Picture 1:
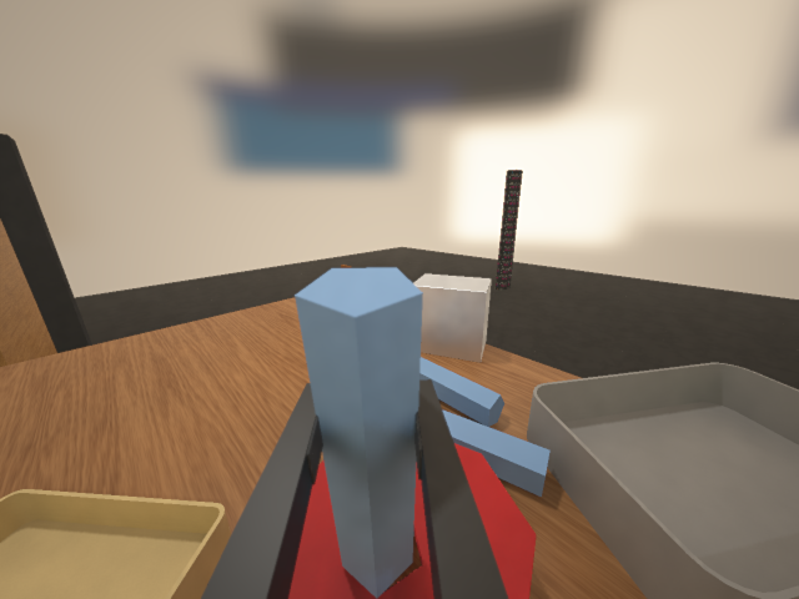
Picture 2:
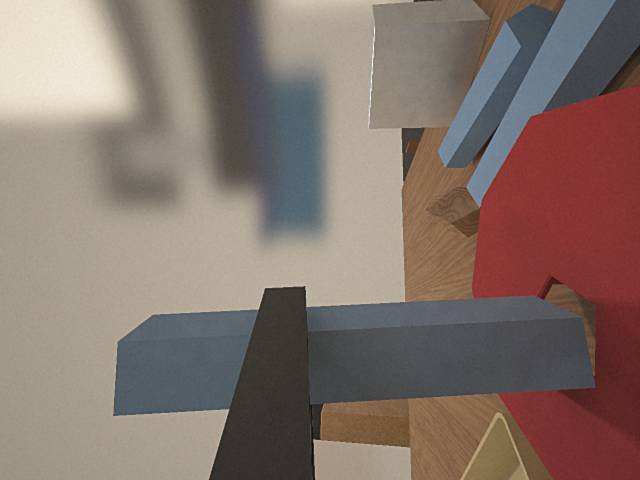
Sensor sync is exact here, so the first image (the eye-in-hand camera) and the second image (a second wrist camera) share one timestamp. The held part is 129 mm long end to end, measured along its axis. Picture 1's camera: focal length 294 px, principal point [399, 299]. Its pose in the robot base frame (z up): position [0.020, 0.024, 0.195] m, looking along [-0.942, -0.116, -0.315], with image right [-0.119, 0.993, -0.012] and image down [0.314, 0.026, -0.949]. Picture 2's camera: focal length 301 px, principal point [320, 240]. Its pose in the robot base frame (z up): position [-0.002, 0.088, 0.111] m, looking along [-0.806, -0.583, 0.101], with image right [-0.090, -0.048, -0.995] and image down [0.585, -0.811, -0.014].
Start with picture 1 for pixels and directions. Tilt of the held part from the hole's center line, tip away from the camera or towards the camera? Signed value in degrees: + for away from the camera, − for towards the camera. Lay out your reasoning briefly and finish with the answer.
If it were straight, the held part would be seen about 31° from end-on
It's seen about 23° from end-on
Its rear end leans 31 - 23 = 8° towards the camera, so its tip points away from the camera
Final answer: 8

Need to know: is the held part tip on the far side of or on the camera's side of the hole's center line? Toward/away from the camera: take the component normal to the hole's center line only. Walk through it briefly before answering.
Picture 1: tip at [377, 550], hole at [387, 546]
Picture 2: tip at [552, 343], hole at [559, 327]
Let g be the gap along the axis, d the offset away from picture 1's camera, and s the offset to the right in picture 1
s ≈ -4.6 mm
In picture 1 it looks -1.0 mm out along the axis: 0.53 g + 0.85 d + 0.02 s = -1.0
In picture 2 it looks 2.4 mm out along the axis: 0.85 g + 0.42 d - 0.32 s = 2.4
Solving: g = 2.3 mm, d = -2.5 mm
Final answer: camera's side

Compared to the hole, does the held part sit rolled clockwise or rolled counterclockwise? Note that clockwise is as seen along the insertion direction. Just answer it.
counterclockwise
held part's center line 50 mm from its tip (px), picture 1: [373, 481]
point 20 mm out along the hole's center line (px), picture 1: [386, 515]
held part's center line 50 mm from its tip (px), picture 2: [397, 352]
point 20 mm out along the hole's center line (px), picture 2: [494, 324]
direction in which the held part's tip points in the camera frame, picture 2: [1.00, -0.04, 0.03]
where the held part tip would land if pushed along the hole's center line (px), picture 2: [560, 344]
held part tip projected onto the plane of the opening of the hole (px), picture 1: [378, 554]

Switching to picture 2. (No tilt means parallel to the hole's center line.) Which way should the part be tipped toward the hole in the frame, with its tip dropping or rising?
dropping

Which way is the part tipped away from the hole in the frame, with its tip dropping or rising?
rising
